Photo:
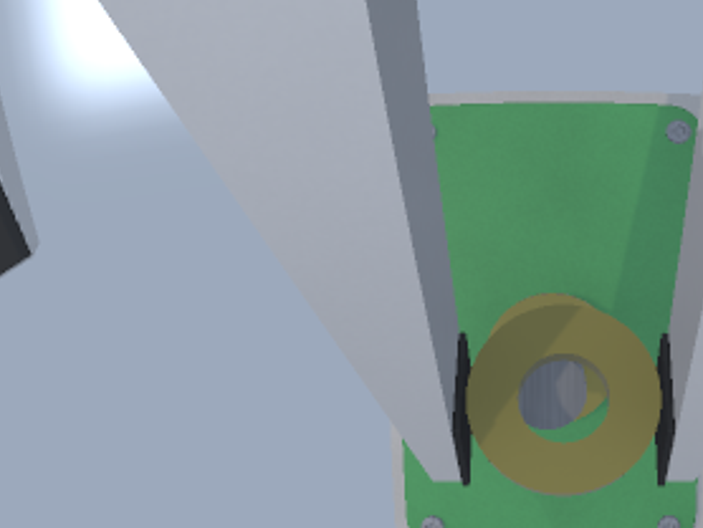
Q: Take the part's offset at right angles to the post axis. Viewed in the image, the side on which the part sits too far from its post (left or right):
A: Right

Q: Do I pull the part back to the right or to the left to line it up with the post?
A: left

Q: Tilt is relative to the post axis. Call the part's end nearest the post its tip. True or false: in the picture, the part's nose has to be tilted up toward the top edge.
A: True

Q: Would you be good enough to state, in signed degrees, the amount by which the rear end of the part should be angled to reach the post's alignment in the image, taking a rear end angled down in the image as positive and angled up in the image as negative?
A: +17°

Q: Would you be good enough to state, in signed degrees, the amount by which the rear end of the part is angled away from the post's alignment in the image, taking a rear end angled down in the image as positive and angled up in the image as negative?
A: -17°

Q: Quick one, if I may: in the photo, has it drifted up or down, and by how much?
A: Down, 0.9 mm
